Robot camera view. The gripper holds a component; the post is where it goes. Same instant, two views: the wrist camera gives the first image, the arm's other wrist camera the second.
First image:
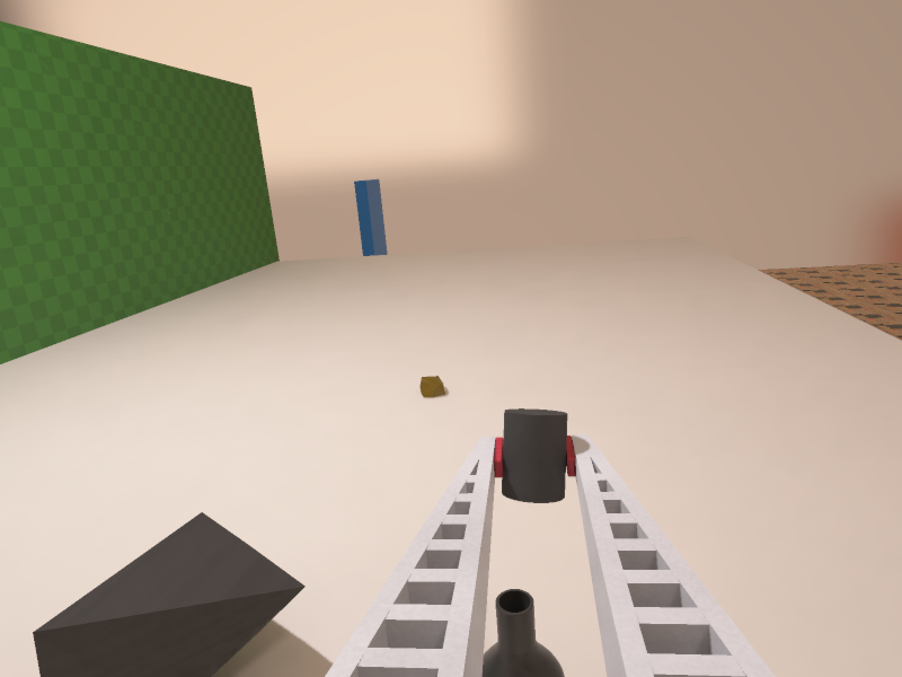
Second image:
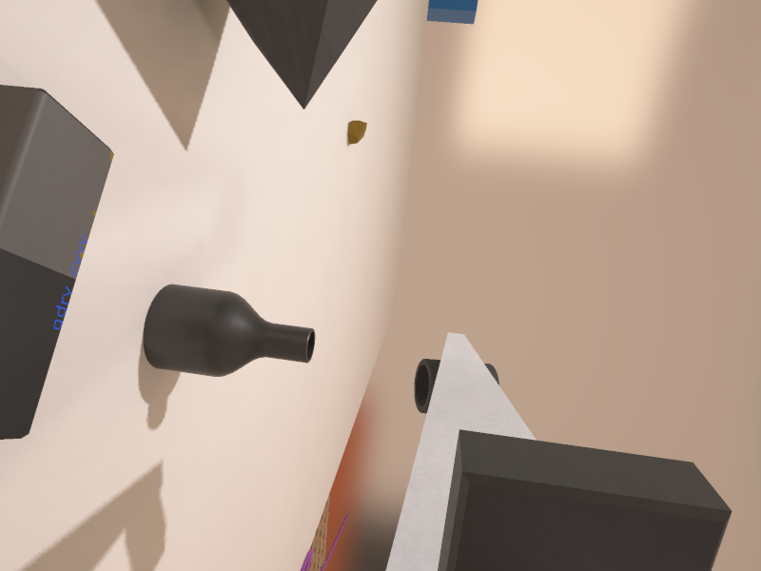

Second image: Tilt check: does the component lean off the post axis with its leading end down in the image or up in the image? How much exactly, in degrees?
Down, 4 degrees
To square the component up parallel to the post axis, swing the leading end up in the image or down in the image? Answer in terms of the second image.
Up
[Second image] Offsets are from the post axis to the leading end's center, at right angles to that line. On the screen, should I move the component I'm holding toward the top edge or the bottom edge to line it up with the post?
top
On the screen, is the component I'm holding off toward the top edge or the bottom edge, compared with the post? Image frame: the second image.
bottom
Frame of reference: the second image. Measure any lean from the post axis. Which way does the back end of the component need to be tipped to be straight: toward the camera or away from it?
The back end needs to be tipped toward the camera.
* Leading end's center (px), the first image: (532, 495)
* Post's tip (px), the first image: (514, 601)
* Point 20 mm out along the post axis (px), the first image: (511, 541)
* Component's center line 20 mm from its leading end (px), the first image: (535, 419)
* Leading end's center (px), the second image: (421, 385)
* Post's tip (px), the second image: (310, 345)
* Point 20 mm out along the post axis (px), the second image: (372, 354)
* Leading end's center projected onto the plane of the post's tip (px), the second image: (306, 369)
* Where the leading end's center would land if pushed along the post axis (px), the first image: (538, 610)
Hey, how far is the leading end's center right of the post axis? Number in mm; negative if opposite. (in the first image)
+7
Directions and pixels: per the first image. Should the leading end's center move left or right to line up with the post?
Left
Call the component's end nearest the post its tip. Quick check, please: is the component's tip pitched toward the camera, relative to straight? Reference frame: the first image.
Yes
